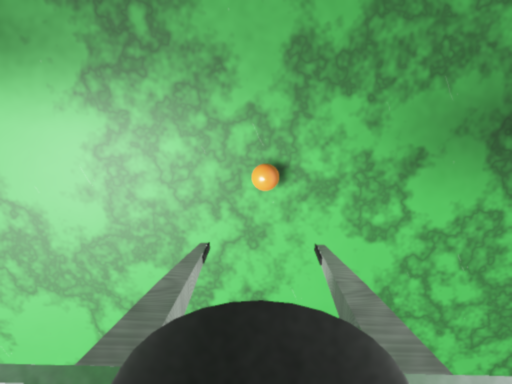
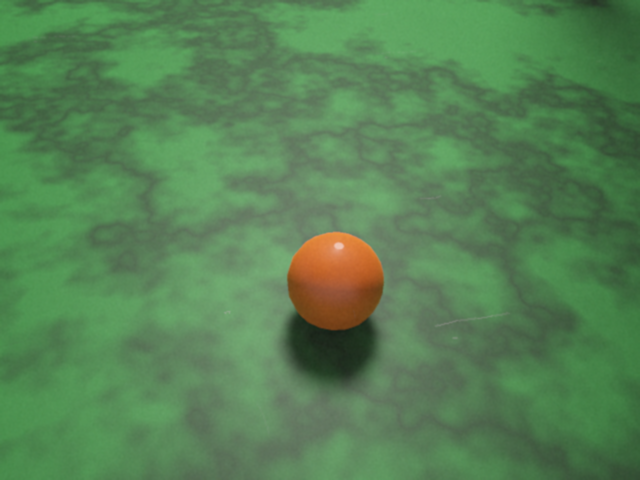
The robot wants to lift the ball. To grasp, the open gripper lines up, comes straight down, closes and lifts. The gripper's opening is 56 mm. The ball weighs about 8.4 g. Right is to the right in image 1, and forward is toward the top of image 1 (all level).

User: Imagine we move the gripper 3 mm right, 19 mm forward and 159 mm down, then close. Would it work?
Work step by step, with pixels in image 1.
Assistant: Open fingertips: (239, 166) and (291, 166)
Their height above the table: 22 mm
Way in: clear.
The fingers overlap it by 3 mm from their tips.
They meet a corner or a slope.
That's too steep for friction to hold.
Answer: No
